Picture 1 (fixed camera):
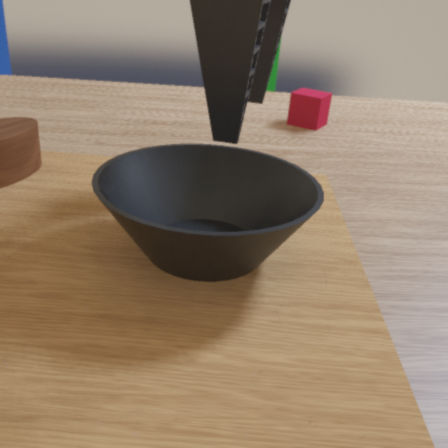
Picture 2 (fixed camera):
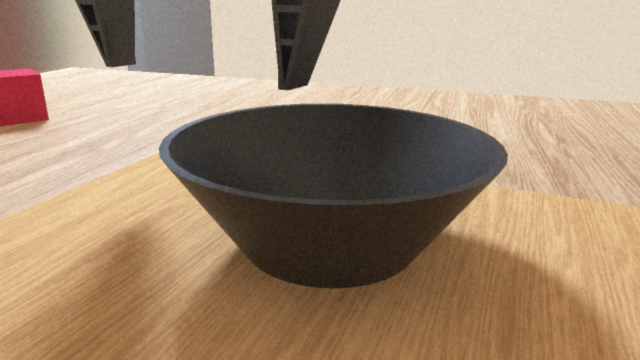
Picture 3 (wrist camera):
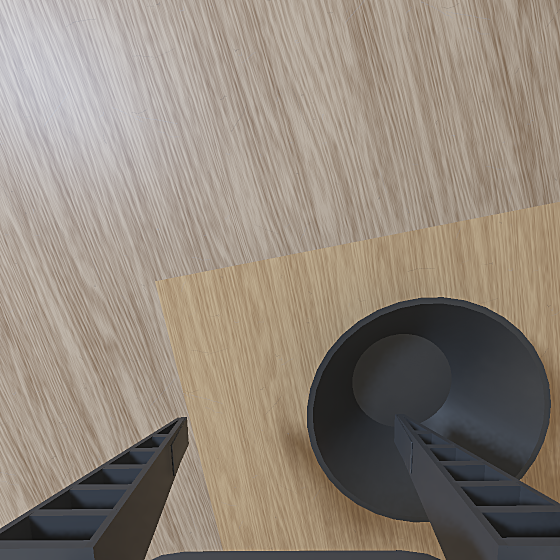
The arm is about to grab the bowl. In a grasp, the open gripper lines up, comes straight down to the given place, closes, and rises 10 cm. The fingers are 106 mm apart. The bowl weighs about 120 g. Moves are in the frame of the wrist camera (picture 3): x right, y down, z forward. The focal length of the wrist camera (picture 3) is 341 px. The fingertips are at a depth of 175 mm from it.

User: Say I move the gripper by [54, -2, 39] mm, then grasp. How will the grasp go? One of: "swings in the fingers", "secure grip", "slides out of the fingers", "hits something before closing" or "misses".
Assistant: swings in the fingers

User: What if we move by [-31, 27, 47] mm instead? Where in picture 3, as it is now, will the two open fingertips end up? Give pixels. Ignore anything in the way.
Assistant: [160, 439] and [322, 437]

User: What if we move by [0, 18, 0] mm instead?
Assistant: [188, 465] and [394, 463]
